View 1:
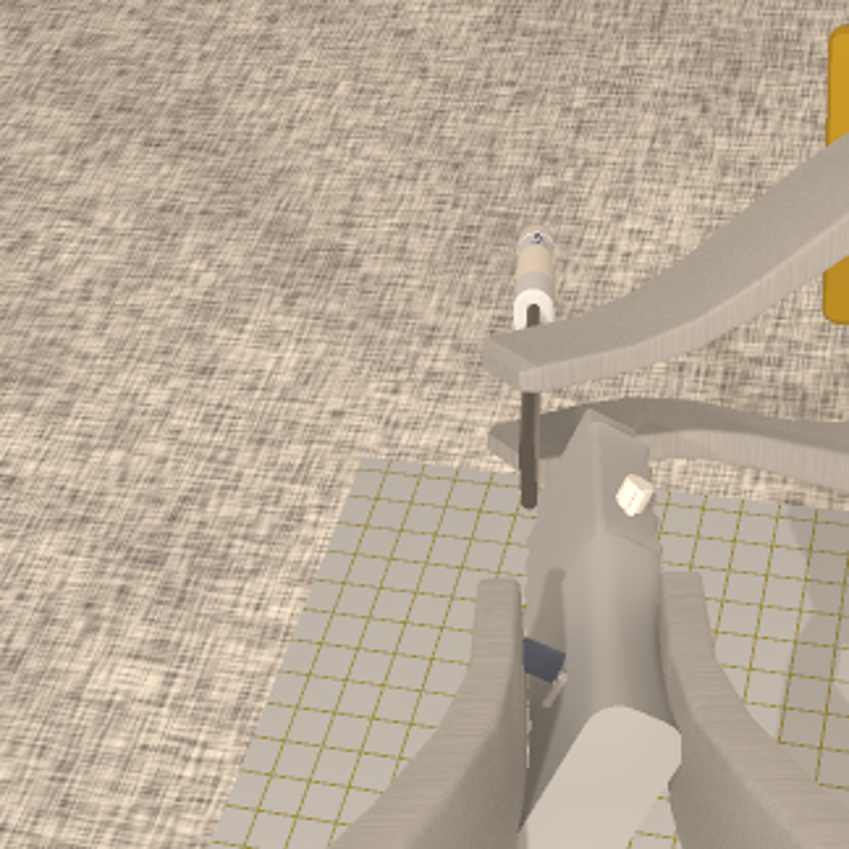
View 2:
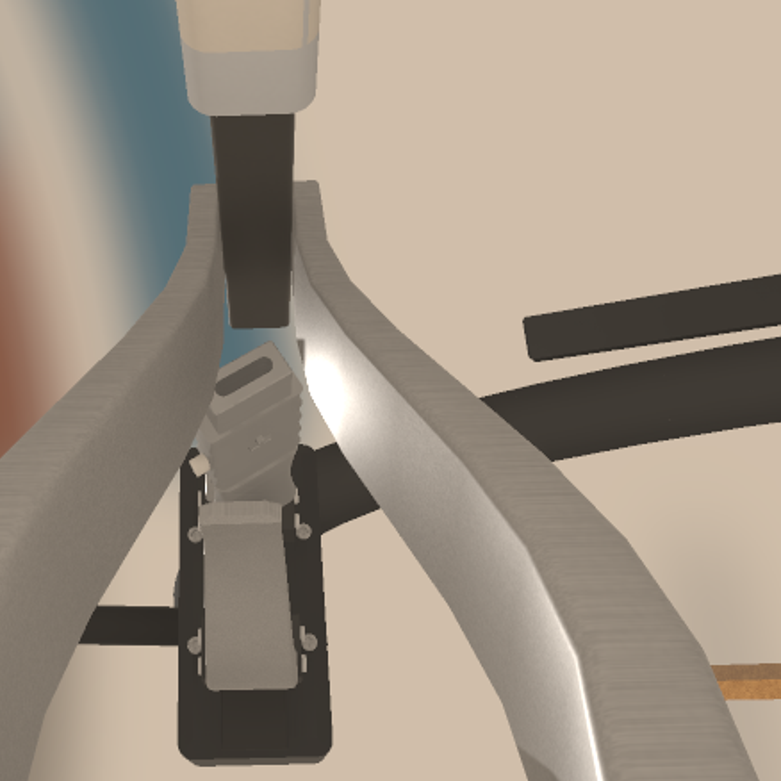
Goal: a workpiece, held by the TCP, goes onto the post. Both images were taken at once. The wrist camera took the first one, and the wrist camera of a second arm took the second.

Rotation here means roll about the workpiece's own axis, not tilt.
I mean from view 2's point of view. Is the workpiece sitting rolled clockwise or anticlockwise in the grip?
Anticlockwise
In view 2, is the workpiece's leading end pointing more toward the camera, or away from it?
Toward
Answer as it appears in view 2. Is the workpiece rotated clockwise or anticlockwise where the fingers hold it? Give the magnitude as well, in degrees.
29° anticlockwise
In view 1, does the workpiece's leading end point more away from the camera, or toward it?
Away
